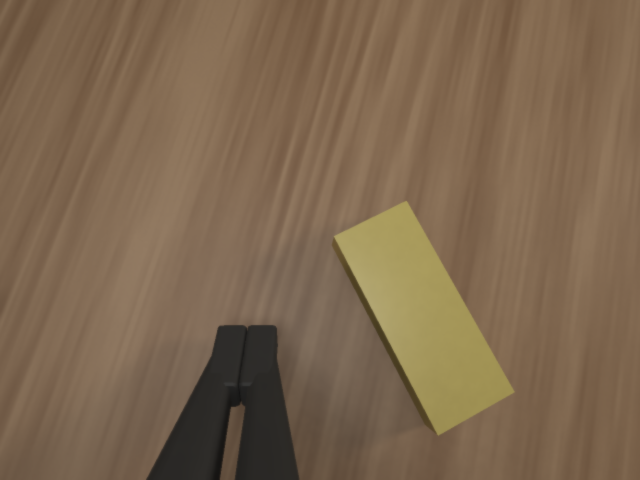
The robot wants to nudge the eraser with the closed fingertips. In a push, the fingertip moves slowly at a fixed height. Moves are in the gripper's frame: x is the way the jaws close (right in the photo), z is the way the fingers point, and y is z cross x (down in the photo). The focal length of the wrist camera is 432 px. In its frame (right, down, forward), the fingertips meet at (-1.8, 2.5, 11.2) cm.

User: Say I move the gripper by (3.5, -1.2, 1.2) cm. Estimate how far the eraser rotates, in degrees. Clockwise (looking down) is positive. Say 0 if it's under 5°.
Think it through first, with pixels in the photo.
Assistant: The push goes from (248, 335) to (380, 270).
In the photo, it goes mostly right.
The center of mass is at (415, 312).
The push's line passes above the center of mass.
Pushing right, above the center of mass, turns it clockwise.
Answer: 24
